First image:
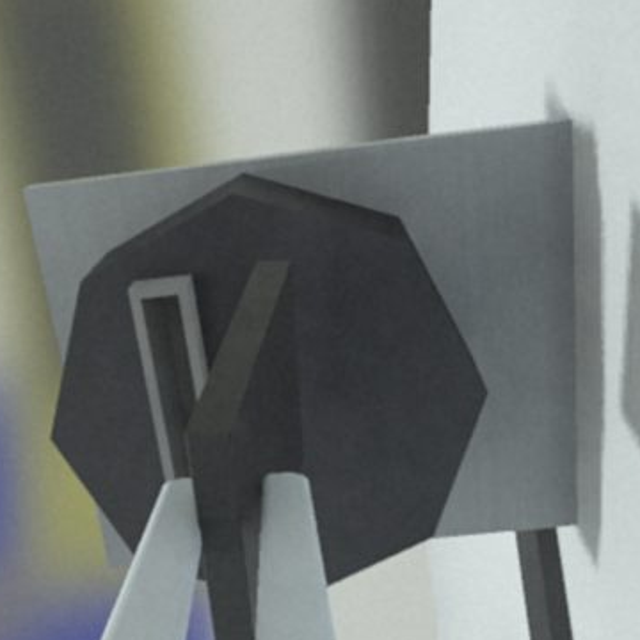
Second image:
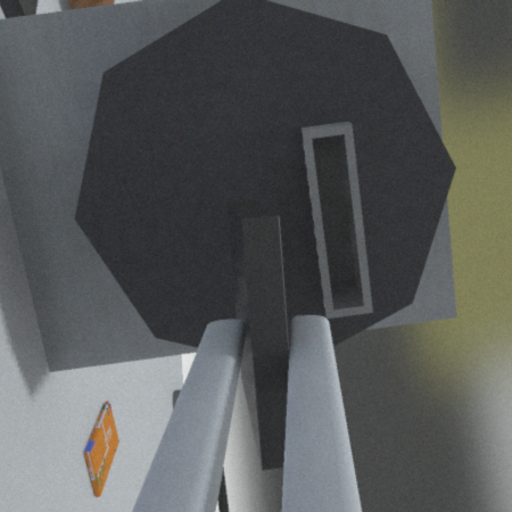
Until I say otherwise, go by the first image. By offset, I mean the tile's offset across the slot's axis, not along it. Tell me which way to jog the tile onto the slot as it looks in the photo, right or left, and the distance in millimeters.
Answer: Left, 18 millimeters

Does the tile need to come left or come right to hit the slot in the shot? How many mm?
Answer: Left, 18 mm

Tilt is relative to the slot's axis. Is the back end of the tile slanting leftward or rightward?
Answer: It slants leftward.

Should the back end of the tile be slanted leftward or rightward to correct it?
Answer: It should be slanted rightward.

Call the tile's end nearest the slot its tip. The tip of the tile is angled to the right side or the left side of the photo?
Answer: It is angled to the right side.

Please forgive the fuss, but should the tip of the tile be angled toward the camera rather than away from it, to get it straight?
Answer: No

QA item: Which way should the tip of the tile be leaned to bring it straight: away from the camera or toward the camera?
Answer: The tip should be leaned 10° away from the camera.

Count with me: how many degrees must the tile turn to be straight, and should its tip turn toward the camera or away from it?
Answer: 10 degrees, away from the camera.

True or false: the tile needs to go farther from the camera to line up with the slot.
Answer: True

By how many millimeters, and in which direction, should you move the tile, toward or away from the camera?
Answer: 17 mm away from the camera

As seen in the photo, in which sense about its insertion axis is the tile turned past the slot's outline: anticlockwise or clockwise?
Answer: clockwise

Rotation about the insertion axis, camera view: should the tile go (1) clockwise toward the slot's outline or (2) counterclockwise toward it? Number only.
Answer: 2
